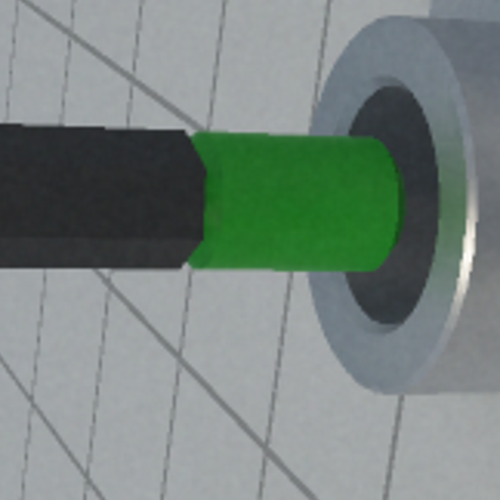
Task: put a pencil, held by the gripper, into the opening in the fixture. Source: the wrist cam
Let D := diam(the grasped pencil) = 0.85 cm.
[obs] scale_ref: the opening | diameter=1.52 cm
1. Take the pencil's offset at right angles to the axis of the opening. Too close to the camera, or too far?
Too close.
